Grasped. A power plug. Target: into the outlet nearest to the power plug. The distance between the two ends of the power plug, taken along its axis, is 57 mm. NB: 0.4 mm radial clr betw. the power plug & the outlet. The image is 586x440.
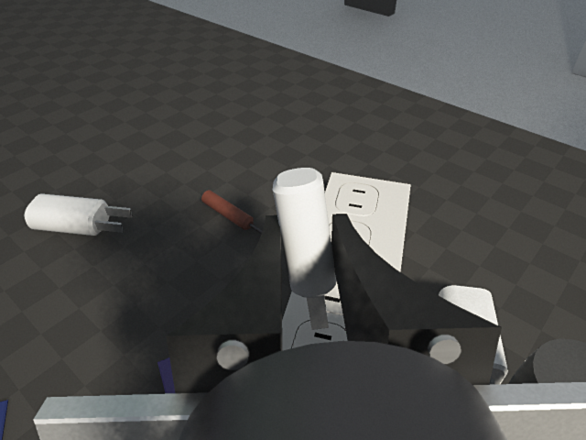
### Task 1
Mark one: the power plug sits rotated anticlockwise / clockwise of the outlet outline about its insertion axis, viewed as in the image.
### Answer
anticlockwise

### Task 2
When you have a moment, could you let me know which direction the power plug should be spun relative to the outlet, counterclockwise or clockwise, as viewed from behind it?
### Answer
Clockwise

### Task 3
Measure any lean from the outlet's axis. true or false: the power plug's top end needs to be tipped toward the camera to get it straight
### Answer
true

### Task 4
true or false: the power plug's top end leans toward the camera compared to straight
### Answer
false

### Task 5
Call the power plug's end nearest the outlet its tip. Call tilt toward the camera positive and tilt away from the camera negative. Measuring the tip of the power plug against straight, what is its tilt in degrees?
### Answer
+18.1°

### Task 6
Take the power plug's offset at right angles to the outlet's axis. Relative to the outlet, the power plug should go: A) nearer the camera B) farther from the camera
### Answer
A

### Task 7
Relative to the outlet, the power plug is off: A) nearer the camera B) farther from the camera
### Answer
B

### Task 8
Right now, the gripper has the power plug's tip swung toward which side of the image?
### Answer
Right

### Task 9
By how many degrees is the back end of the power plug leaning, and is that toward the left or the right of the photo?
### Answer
10.8°, toward the left.

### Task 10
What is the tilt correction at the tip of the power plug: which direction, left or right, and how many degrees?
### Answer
Left, 10.8°

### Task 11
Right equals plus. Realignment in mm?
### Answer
1 mm

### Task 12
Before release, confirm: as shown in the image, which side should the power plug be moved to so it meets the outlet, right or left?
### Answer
Right

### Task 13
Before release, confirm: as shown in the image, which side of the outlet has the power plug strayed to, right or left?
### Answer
Left
